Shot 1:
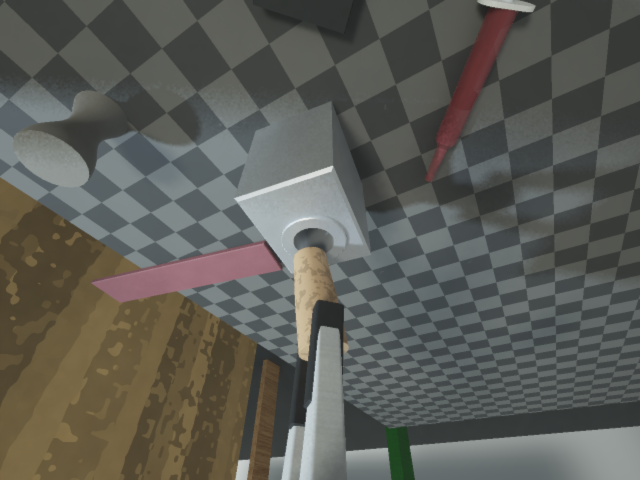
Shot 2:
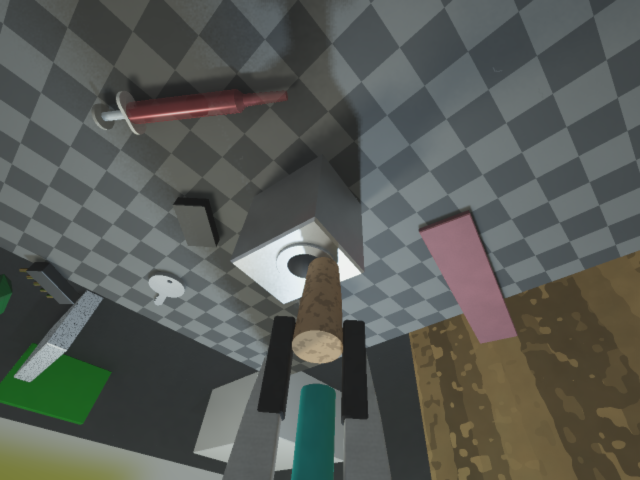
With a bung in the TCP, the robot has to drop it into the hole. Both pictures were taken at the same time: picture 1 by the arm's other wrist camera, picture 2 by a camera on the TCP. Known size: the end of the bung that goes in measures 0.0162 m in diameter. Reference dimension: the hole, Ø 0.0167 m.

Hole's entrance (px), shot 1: (313, 242)
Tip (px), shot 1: (309, 257)
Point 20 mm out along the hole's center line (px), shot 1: (312, 282)
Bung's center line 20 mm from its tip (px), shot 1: (315, 298)
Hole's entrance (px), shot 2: (305, 266)
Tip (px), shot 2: (323, 269)
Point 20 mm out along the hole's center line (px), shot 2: (300, 304)
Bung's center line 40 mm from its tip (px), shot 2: (317, 345)
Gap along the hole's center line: 1 mm
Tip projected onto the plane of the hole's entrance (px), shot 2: (324, 267)
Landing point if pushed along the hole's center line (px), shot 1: (309, 255)
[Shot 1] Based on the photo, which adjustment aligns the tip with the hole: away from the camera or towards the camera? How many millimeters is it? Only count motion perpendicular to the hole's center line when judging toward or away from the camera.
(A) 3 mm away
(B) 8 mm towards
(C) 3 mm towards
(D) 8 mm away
B
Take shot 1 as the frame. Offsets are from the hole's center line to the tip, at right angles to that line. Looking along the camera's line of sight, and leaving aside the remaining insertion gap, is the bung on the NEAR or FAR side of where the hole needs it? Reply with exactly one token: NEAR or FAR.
FAR
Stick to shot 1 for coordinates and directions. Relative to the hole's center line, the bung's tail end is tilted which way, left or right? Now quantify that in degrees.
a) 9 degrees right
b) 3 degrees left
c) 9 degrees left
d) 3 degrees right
a
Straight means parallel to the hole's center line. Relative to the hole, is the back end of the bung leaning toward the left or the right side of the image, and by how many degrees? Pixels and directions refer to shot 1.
Toward the right side, 9 degrees
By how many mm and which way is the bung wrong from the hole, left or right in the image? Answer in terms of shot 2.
8 mm right
